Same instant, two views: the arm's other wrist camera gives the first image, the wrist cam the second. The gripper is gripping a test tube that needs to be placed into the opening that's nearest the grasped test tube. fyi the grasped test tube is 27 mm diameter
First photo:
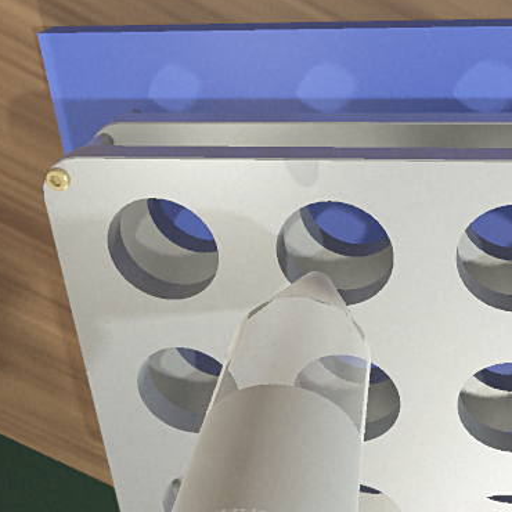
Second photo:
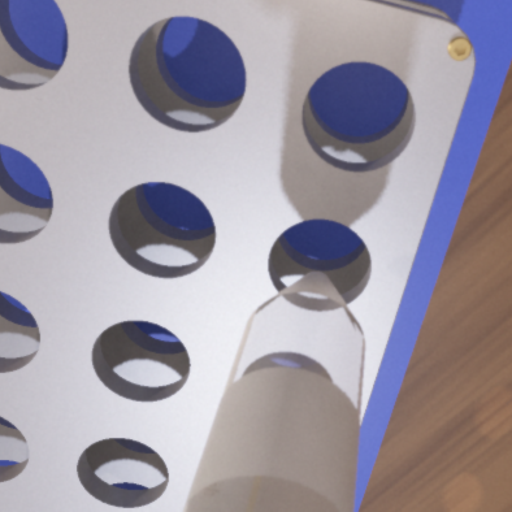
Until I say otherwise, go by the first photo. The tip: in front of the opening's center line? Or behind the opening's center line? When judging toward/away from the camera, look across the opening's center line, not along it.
behind
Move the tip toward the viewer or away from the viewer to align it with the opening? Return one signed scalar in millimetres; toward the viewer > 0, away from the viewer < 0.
1.2
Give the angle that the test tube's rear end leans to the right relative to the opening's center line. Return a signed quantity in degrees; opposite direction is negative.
5
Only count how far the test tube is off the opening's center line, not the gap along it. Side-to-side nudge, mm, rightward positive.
1.4 mm
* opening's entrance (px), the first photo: (334, 255)
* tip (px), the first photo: (316, 284)
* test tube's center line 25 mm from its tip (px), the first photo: (300, 357)
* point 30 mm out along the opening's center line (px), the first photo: (306, 329)
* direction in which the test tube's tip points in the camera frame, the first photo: [0.05, -0.44, 0.90]
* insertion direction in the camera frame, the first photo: [0.14, -0.41, 0.90]
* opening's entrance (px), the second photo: (319, 266)
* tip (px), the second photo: (316, 282)
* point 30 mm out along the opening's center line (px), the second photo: (313, 328)
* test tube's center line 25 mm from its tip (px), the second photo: (303, 345)
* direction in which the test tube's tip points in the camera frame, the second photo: [0.05, -0.44, 0.90]
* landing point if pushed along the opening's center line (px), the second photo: (319, 260)
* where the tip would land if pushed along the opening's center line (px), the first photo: (327, 257)
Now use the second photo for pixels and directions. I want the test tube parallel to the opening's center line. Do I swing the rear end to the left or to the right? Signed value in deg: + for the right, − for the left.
3
